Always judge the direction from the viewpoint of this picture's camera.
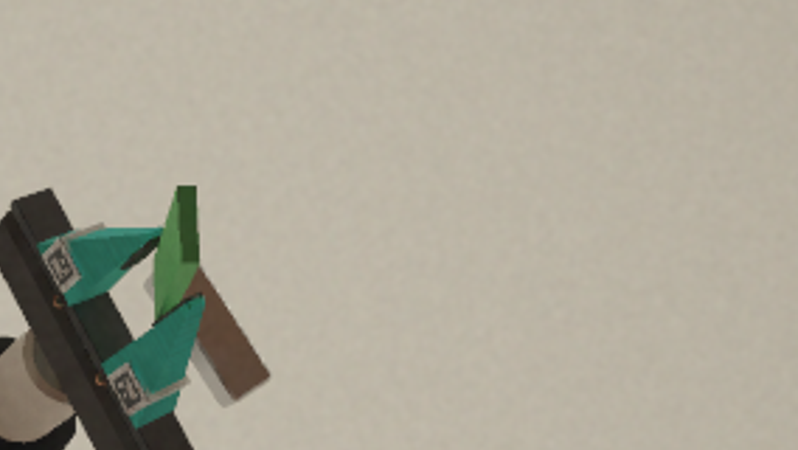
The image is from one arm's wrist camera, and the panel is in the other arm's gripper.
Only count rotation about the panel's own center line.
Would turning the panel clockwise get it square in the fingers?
No
